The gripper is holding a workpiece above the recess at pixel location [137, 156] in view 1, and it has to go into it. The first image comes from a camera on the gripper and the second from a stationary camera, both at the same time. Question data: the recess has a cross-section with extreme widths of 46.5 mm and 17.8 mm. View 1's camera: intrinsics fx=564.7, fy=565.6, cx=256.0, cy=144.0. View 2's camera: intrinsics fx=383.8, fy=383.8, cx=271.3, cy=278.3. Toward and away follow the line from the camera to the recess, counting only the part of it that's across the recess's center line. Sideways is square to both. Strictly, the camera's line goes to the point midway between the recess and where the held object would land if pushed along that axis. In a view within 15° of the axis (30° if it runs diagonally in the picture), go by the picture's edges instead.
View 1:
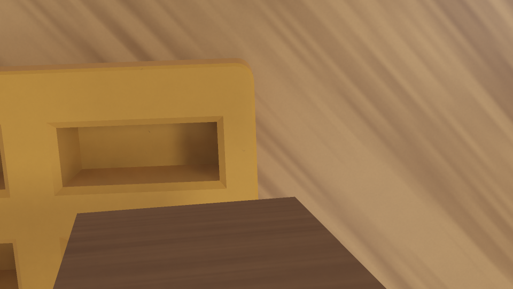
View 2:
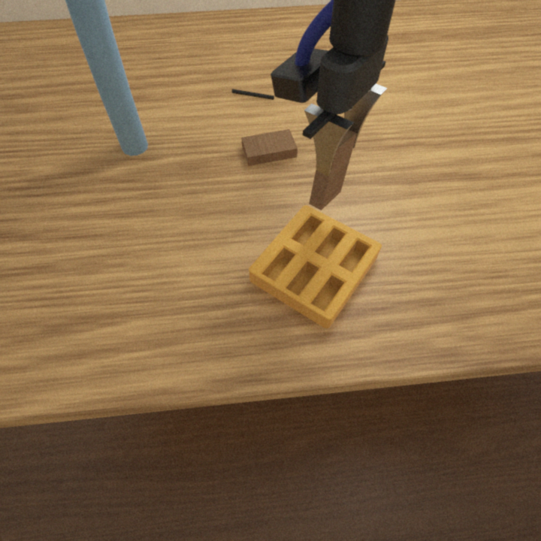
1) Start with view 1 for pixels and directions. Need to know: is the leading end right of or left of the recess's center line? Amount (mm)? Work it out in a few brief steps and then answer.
Leading end at x=191, y=242, recess at x=137, y=156
Gap along the axis ≈ 45.7 mm
Pushed straight in, it lands at x=204, y=183
Its miss has a component of 71.7 px right
Scale that way ≈ 3.44 px/mm
Offset = 71.7 / 3.44 = 20.8 mm
Final answer: Right, 20.8 mm

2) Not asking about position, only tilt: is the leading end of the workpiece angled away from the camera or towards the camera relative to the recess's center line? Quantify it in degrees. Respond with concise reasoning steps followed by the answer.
Leading end at x=191, y=242
20 mm back along its center line: x=202, y=280
If it were straight, that would be at x=182, y=283
The difference has a component of 9.8 px towards the camera
At about 5.18 px/mm, that's 9.8 / 5.18 = 1.9 mm
Its tail end leans asin(1.9 / 20) = 5° that way, so its leading end points away from the camera
Final answer: Away, 5°

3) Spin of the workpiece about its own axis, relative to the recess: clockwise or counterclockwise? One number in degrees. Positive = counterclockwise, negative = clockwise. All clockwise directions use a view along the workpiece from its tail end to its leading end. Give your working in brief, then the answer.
Across its leading end, its midline runs from x=84, y=251 to x=291, y=233
Matched to the recess, that would run from x=84, y=253 to x=291, y=231
So it's rolled about 1° clockwise
Final answer: -1

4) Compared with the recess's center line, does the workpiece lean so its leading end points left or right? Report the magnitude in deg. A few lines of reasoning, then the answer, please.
Leading end at x=191, y=242
20 mm back along its center line: x=202, y=280
If it were straight, that would be at x=182, y=283
The difference has a component of 16.8 px right
At about 5.49 px/mm, that's 16.8 / 5.49 = 3.1 mm
Its tail end leans asin(3.1 / 20) = 9° that way, so its leading end points left
Final answer: Left, 9°
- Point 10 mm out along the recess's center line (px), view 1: x=131, y=164
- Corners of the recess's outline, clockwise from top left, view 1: x=53, y=129, x=216, y=122, x=219, y=182, x=60, y=189
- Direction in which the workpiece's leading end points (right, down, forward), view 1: [-0.21, -0.19, 0.96]
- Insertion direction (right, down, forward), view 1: [-0.03, -0.21, 0.98]
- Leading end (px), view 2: x=325, y=198
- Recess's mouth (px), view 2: x=307, y=229
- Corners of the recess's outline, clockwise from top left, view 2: x=311, y=214, x=322, y=220, x=303, y=244, x=291, y=237
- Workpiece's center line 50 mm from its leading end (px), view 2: x=334, y=161
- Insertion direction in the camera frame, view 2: [0.00, 0.51, 0.86]
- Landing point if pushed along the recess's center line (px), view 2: x=320, y=222

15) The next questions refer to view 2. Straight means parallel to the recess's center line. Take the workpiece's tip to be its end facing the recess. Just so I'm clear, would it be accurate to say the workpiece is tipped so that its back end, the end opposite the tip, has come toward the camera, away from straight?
No

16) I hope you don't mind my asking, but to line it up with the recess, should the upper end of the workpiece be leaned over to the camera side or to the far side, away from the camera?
Camera side
